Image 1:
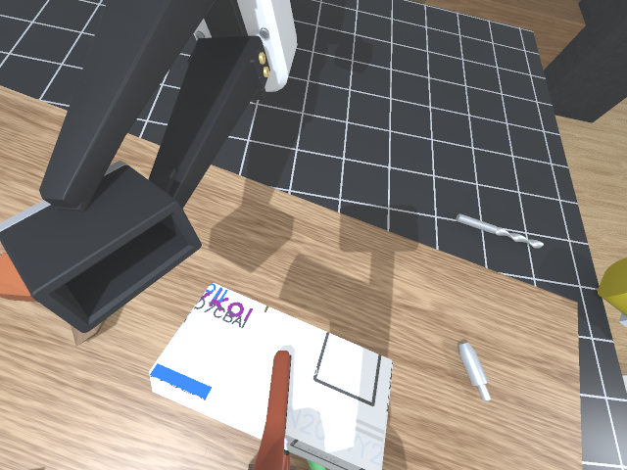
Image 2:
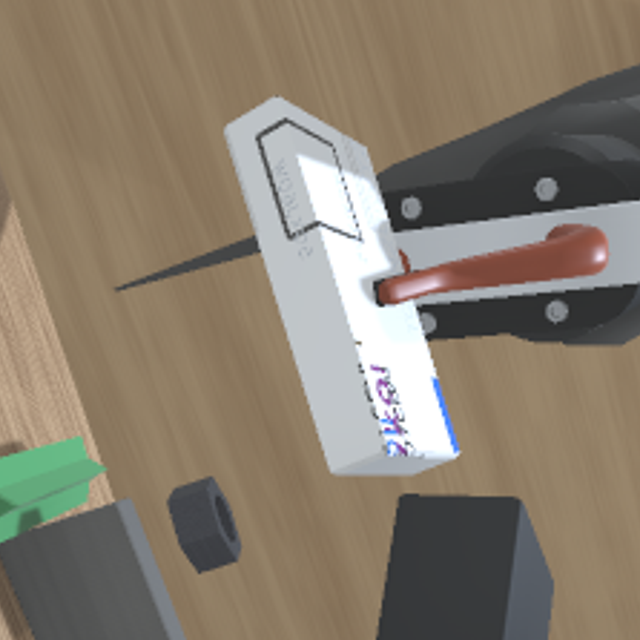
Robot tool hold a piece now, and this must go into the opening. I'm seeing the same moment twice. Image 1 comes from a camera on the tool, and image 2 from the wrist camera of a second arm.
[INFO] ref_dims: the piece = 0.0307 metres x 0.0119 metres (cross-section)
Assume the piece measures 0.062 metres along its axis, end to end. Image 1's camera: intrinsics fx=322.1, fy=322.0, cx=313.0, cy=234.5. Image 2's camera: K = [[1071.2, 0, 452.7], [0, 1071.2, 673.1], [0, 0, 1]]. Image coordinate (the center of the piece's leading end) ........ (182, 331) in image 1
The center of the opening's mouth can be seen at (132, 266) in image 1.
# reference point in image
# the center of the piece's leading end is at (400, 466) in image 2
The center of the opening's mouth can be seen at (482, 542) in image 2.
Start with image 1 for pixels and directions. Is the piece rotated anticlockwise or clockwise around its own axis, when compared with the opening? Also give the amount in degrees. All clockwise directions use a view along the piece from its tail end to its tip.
clockwise, 13°
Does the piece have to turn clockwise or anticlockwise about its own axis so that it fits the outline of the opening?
anticlockwise
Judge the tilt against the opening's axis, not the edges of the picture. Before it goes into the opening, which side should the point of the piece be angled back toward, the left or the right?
It should be angled back toward the right.
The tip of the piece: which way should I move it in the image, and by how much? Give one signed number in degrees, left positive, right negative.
-21°
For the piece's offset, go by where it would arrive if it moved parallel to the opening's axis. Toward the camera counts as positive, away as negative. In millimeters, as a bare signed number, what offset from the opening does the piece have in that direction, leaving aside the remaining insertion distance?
-17.8
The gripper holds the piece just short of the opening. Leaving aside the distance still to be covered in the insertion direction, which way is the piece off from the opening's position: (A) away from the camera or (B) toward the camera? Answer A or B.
A
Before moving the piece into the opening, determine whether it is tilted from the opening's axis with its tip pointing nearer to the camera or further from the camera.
nearer
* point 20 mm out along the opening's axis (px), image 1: (170, 307)
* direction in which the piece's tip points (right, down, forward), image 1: [-0.92, -0.39, 0.01]
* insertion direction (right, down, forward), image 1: [-0.74, -0.44, 0.50]
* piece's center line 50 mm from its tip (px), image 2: (318, 201)
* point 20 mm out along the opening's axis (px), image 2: (496, 438)
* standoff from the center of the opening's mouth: 14.9 mm
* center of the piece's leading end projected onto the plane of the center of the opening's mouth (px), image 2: (388, 541)
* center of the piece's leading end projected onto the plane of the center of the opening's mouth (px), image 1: (156, 303)
